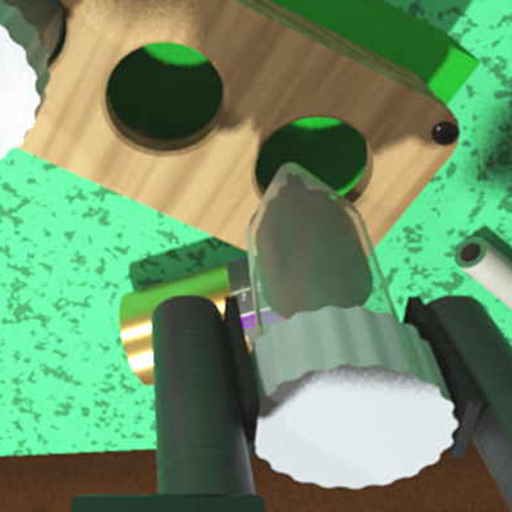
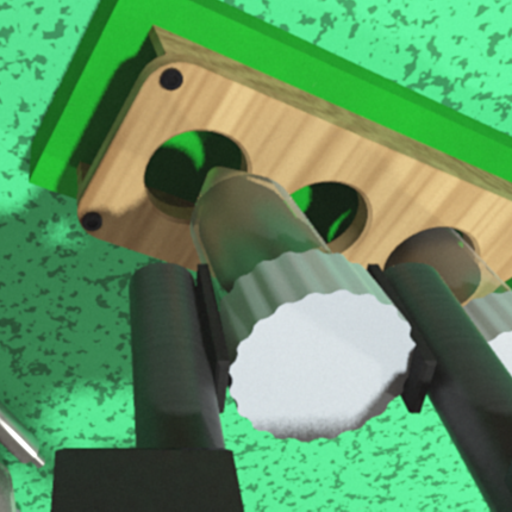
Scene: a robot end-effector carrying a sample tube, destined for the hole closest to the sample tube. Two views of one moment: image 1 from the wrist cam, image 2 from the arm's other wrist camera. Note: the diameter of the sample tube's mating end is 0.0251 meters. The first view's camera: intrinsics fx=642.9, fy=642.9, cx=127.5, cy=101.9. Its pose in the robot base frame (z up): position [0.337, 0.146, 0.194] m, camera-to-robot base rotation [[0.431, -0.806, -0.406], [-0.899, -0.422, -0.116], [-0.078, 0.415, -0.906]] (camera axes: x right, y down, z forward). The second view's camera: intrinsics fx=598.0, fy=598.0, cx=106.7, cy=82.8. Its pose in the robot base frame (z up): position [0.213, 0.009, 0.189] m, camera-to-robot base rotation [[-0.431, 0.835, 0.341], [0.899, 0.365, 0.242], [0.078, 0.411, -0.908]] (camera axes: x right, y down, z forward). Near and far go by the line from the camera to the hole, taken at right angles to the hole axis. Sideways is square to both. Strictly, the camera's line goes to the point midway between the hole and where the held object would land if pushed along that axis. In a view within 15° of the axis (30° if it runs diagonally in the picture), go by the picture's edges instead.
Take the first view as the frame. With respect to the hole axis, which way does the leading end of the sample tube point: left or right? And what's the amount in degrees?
2° right
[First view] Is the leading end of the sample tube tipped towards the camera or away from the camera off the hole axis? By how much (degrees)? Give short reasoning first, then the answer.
If it were straight, the sample tube would be seen about 32° from end-on
It's seen about 37° from end-on
Its rear end leans 37 - 32 = 5° away from the camera, so its leading end points towards the camera
Answer: 5° towards
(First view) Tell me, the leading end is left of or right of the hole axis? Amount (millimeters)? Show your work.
Leading end at [290, 173], hole at [314, 171]
Gap along the axis ≈ 0.4 mm
Pushed straight in, it lands at [290, 172]
Its miss has a component of 23.2 px left
Scale that way ≈ 4.17 px/mm
Offset = 23.2 / 4.17 = 5.6 mm
Answer: 5.6 mm left
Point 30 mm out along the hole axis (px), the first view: [341, 247]
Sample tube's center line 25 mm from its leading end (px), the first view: [306, 243]
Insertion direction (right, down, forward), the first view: [0.08, -0.42, 0.91]
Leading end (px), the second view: [218, 177]
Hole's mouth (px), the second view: [196, 178]
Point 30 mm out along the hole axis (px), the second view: [225, 252]
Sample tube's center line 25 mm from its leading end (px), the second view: [245, 227]
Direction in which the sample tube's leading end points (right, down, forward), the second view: [-0.08, -0.32, 0.94]
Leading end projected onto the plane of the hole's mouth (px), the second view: [217, 176]
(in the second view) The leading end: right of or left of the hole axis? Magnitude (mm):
5.5 mm right
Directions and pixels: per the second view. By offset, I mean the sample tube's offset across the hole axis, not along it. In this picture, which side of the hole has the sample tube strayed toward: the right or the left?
It has strayed toward the right.
